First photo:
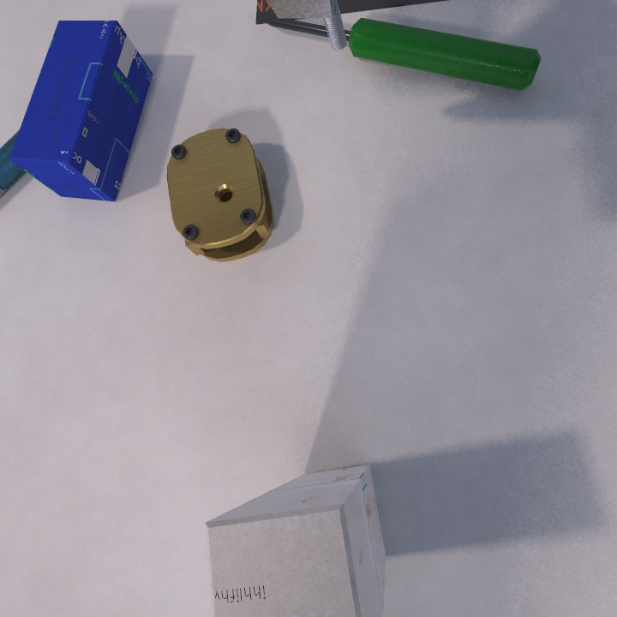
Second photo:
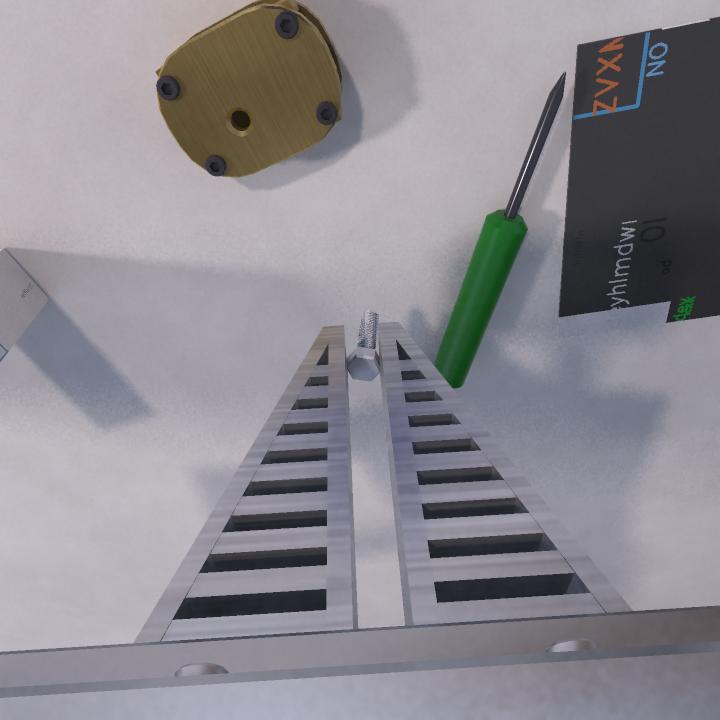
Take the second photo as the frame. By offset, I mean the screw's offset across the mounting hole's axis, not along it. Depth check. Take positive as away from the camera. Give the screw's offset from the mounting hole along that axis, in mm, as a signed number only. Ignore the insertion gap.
+26.6
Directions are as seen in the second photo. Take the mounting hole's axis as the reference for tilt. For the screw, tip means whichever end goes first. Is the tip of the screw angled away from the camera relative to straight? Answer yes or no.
yes
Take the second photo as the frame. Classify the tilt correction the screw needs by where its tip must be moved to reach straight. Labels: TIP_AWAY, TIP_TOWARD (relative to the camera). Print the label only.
TIP_TOWARD
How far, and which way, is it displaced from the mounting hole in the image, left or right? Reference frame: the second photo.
35.1 mm right
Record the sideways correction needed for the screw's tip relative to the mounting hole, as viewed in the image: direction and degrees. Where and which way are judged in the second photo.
Left, 6°
